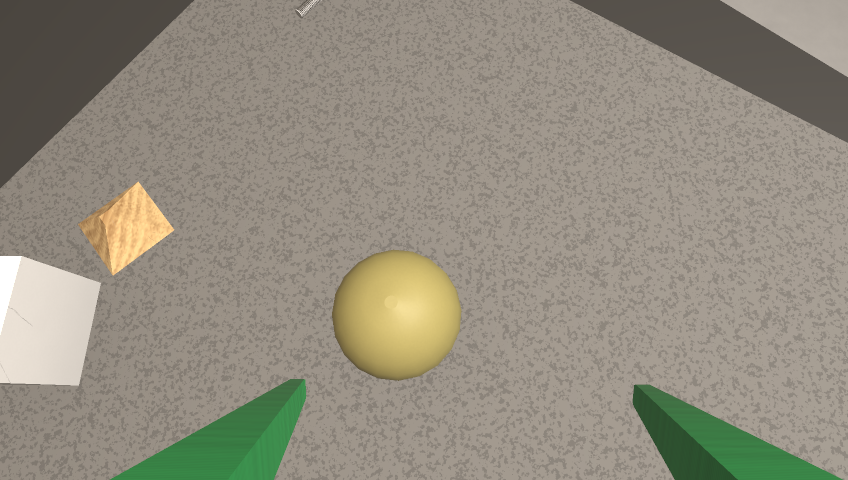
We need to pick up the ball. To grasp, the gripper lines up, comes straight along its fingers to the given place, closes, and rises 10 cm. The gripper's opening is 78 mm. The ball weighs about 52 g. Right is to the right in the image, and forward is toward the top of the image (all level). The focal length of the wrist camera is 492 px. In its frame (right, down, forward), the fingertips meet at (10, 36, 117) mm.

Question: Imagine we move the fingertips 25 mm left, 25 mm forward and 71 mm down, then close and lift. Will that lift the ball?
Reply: No.

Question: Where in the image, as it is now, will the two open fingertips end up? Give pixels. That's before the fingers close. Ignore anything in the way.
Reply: (294, 326) and (491, 328)

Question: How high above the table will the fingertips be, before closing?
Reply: 44 mm

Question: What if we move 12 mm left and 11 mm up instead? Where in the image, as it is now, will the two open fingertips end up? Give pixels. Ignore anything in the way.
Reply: (241, 387) and (597, 393)
